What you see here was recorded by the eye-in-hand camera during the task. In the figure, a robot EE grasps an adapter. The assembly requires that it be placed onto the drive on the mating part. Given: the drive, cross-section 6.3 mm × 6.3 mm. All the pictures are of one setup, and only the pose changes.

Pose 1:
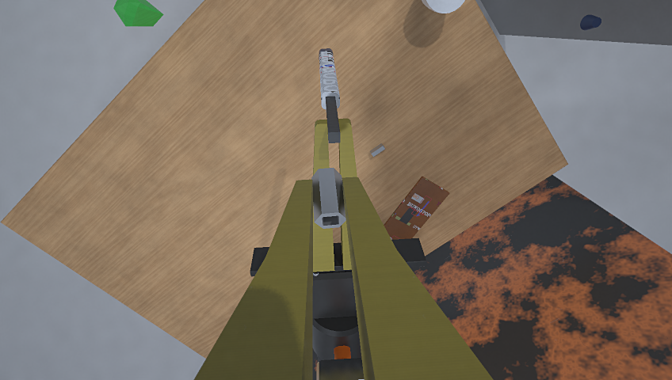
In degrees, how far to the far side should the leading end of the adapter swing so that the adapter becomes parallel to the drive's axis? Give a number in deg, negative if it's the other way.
17
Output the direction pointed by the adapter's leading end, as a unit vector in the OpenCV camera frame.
[-0.09, -0.80, 0.59]

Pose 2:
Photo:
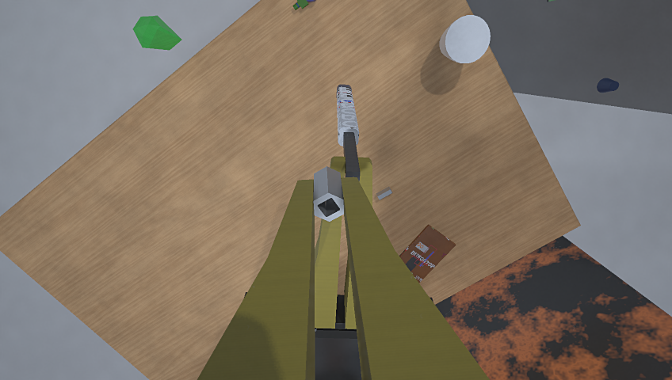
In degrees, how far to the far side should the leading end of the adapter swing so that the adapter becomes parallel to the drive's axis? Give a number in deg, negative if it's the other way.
0
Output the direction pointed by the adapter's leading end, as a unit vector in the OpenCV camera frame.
[-0.05, -0.50, 0.87]

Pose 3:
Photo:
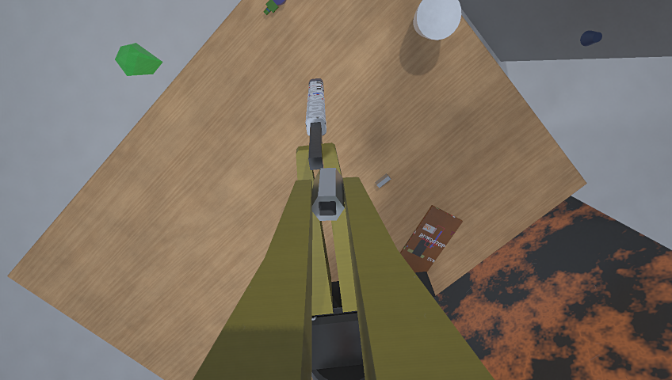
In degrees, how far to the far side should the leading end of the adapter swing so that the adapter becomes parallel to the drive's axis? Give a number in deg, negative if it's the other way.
1
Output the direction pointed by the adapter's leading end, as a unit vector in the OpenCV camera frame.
[0.01, -0.52, 0.85]

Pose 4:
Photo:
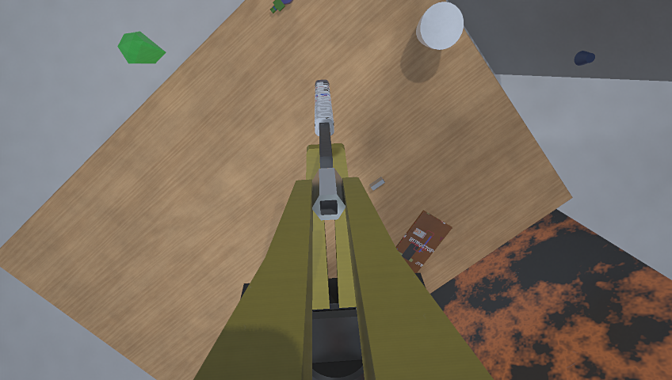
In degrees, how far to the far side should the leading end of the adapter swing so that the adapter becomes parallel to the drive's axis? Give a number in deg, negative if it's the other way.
0
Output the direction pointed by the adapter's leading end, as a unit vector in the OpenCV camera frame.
[-0.05, -0.50, 0.87]

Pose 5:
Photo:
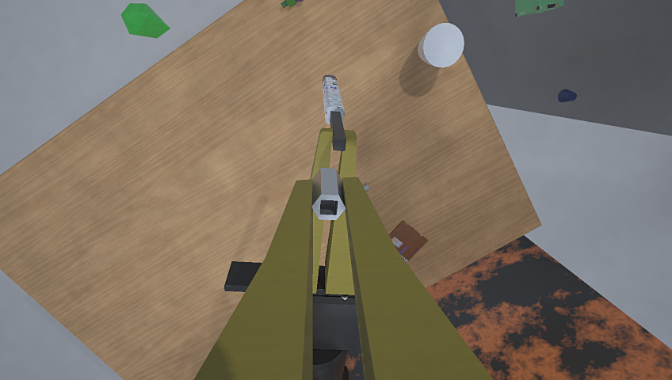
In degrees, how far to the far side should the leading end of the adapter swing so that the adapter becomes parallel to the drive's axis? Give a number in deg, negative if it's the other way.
1
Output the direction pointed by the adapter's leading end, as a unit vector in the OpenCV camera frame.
[-0.05, -0.50, 0.87]

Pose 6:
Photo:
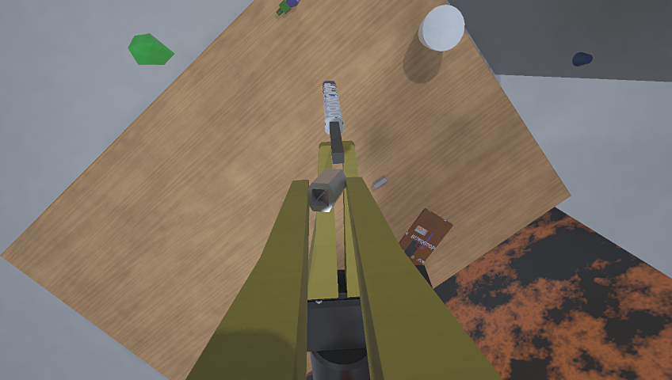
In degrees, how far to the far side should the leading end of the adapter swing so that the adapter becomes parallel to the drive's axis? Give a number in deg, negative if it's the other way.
-14
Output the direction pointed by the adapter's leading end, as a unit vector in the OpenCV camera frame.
[0.23, -0.29, 0.93]

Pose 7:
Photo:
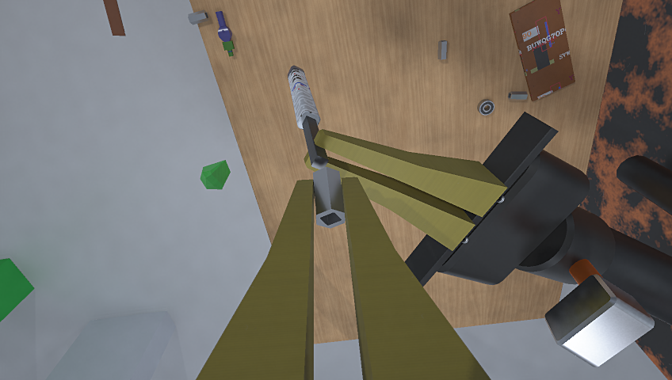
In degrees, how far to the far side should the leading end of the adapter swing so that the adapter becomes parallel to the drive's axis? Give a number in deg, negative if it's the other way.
15
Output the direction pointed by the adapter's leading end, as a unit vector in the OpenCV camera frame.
[-0.10, -0.76, 0.65]

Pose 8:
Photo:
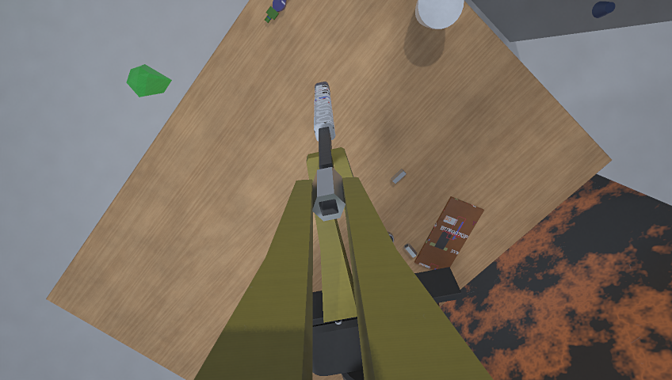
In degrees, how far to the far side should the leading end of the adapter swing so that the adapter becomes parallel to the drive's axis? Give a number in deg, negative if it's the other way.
0
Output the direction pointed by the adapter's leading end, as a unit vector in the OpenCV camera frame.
[-0.05, -0.50, 0.87]
